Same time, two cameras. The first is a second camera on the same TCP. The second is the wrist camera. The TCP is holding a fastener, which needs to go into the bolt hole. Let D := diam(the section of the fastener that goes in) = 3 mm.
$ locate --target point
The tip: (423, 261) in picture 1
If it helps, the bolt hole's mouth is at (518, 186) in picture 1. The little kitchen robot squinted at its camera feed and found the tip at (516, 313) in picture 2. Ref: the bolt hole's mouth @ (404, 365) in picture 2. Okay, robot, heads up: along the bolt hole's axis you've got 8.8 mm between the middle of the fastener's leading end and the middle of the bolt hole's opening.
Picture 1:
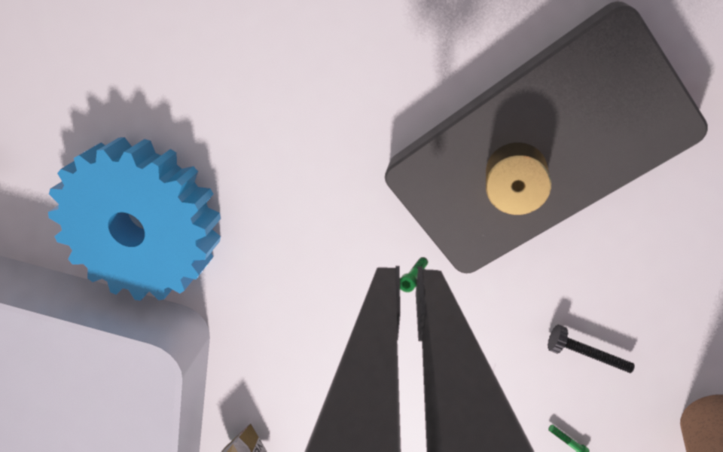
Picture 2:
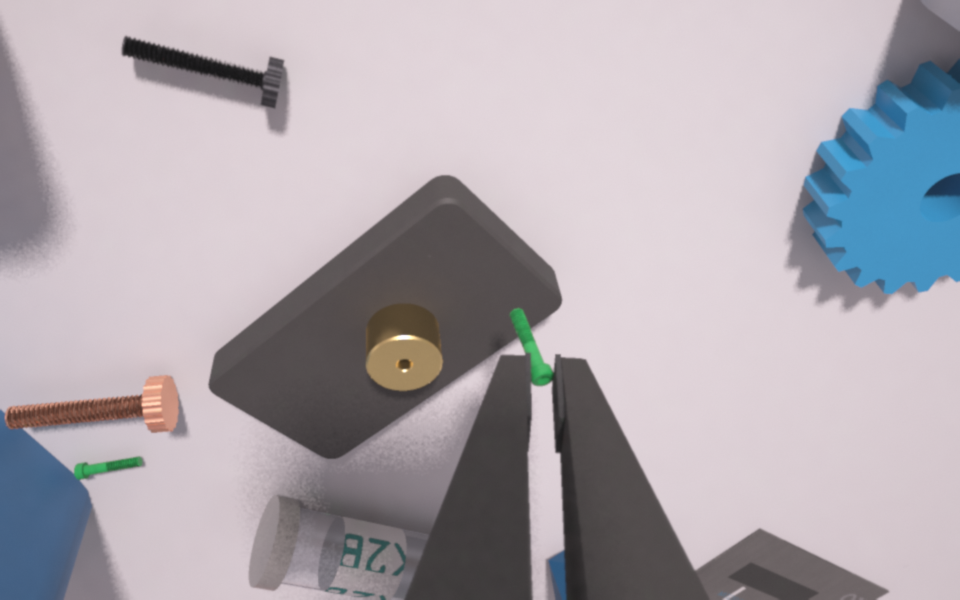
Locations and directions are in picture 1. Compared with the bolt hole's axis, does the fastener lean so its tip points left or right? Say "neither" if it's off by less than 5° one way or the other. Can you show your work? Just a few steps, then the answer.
Tip at (423, 261)
10 mm back along its center line: (414, 274)
If it were straight, that would be at (420, 279)
The difference has a component of 6.2 px left
At about 3.74 px/mm, that's 6.2 / 3.74 = 1.7 mm
Its rear end leans asin(1.7 / 10) = 10° that way, so its tip points right
So: Right

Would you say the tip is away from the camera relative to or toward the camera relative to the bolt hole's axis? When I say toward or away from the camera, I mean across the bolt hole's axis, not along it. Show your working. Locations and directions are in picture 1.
Picture 1: tip at (423, 261), bolt hole at (518, 186)
Picture 2: tip at (516, 313), bolt hole at (404, 365)
Let g be the gap along the axis, d the offset away from picture 1's camera, and s the offset to the right in picture 1
s ≈ -24.9 mm
In picture 1 it looks 17.6 mm out along the axis: 0.39 g + 0.91 d + 0.17 s = 17.6
In picture 2 it looks -9.4 mm out along the axis: 0.7 g - 0.71 d + 0.05 s = -9.4
Solving: g = 8.8 mm, d = 20.2 mm
So: Away

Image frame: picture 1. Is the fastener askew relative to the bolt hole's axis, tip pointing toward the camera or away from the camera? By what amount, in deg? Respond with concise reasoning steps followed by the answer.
Tip at (423, 261)
10 mm back along its center line: (414, 274)
If it were straight, that would be at (420, 279)
The difference has a component of 4.9 px toward the camera
At about 3.21 px/mm, that's 4.9 / 3.21 = 1.5 mm
Its rear end leans asin(1.5 / 10) = 9° that way, so its tip points away from the camera
So: 9° away

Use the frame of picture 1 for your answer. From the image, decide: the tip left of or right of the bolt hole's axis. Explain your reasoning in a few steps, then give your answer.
Tip at (423, 261), bolt hole at (518, 186)
Gap along the axis ≈ 8.8 mm
Pushed straight in, it lands at (426, 246)
Its miss has a component of 88.8 px left
Scale that way ≈ 3.57 px/mm
Offset = 88.8 / 3.57 = 24.9 mm
So: Left
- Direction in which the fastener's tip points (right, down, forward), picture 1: [0.33, -0.28, 0.90]
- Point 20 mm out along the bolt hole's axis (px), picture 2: (407, 432)
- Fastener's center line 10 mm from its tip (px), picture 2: (531, 350)
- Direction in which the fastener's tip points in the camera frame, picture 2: [-0.28, -0.72, 0.63]
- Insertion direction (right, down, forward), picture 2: [-0.11, -0.64, 0.76]
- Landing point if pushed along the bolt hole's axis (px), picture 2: (510, 286)

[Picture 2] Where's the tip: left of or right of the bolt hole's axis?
Right

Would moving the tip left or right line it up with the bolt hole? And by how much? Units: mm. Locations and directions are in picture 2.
25.5 mm left
